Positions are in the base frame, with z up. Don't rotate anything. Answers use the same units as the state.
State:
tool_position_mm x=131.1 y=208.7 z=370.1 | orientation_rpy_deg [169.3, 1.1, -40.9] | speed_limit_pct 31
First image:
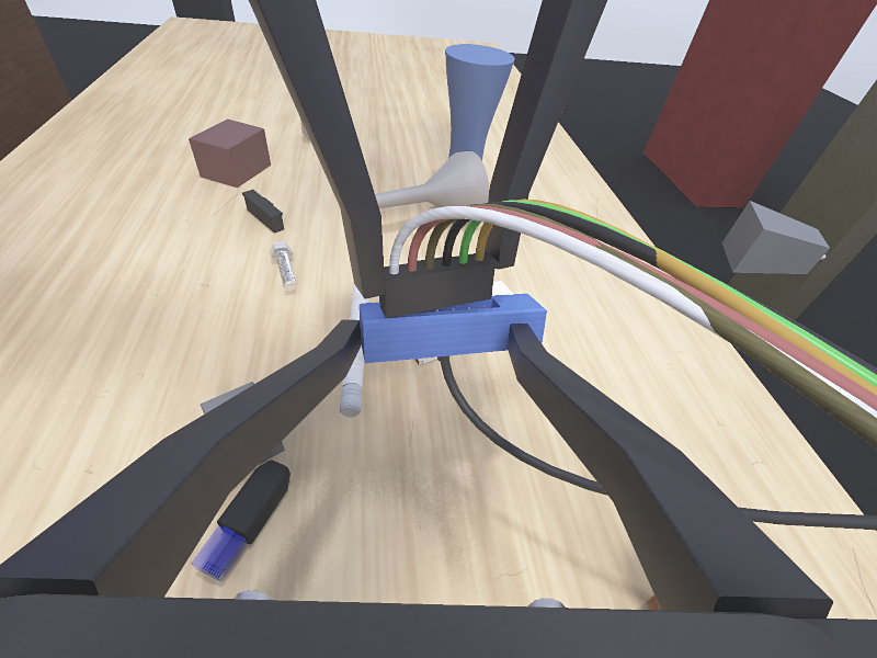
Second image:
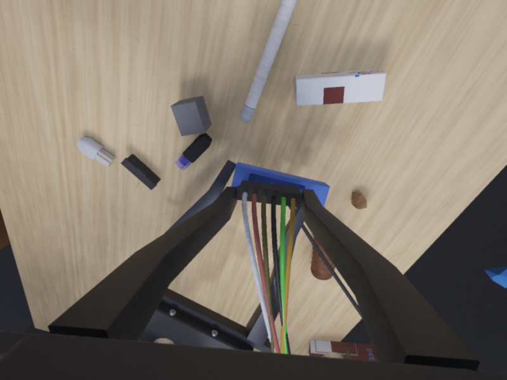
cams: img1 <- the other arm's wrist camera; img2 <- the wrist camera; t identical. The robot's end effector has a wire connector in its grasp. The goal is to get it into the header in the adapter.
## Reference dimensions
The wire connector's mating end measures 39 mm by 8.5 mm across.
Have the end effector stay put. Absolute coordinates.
x=131.1 y=208.7 z=370.1
